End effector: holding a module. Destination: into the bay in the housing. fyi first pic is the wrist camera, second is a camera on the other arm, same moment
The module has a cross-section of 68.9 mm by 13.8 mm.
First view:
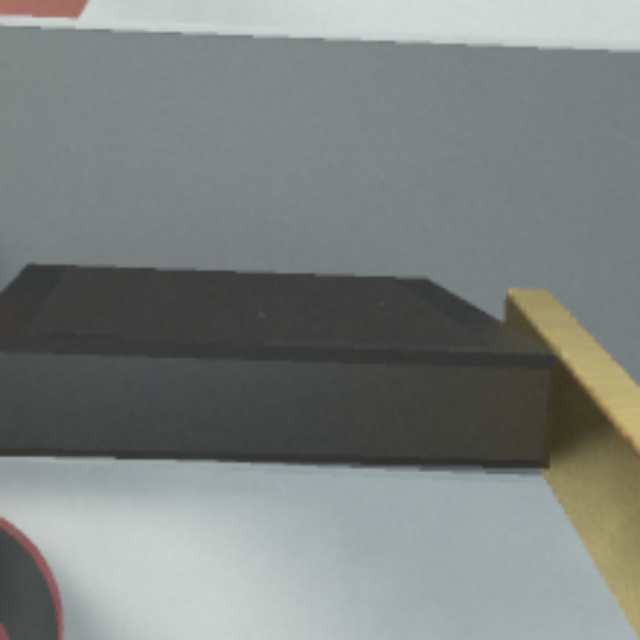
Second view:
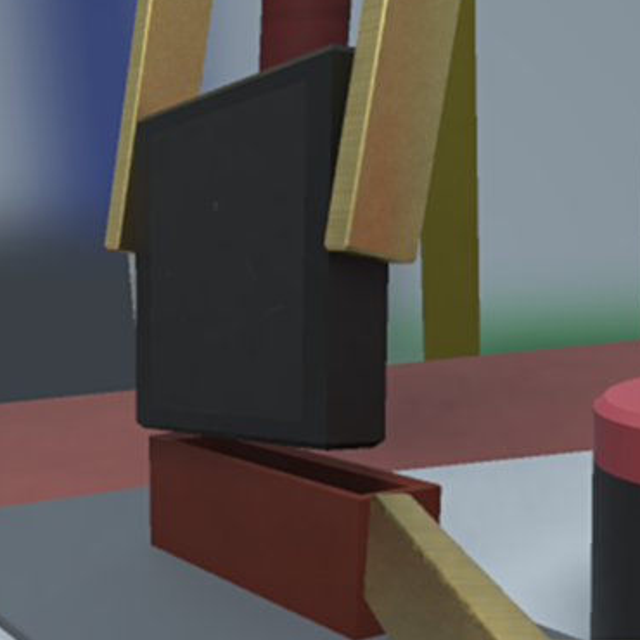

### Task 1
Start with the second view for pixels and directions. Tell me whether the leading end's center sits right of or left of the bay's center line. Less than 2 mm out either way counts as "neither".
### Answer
Left
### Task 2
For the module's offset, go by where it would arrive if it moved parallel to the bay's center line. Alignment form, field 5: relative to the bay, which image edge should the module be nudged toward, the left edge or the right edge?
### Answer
Right edge
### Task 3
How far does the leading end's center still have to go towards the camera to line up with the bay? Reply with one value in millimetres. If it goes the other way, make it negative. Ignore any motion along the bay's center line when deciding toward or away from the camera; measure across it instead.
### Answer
-4.8
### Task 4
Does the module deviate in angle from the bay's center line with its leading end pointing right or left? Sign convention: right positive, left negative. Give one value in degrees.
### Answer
0
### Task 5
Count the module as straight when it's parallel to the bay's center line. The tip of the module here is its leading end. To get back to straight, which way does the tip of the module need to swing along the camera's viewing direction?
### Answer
Away from the camera
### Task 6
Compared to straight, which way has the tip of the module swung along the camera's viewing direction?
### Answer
Toward the camera
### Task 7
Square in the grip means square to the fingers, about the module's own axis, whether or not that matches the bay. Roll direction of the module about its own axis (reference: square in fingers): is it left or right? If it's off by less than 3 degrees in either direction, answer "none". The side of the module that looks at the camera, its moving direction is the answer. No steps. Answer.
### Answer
none
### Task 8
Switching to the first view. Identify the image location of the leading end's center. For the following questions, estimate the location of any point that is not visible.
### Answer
(227, 309)
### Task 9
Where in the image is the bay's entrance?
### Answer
(226, 352)
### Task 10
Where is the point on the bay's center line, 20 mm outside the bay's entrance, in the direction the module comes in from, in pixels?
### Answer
(222, 368)
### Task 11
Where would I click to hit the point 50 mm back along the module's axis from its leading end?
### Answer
(250, 369)
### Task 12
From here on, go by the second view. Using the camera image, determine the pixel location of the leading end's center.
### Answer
(245, 437)
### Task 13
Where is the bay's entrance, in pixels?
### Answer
(277, 456)
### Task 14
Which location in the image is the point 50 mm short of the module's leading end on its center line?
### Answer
(247, 191)
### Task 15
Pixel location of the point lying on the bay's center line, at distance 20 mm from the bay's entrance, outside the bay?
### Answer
(278, 362)
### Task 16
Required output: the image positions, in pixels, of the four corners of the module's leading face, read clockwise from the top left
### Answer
(144, 428), (184, 426), (373, 448), (326, 451)
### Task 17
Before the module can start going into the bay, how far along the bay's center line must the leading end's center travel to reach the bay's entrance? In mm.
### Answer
5.0 mm
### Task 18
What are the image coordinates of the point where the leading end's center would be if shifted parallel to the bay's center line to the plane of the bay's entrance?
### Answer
(245, 460)
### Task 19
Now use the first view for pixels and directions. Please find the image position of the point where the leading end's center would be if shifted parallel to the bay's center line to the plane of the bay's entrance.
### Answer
(228, 306)
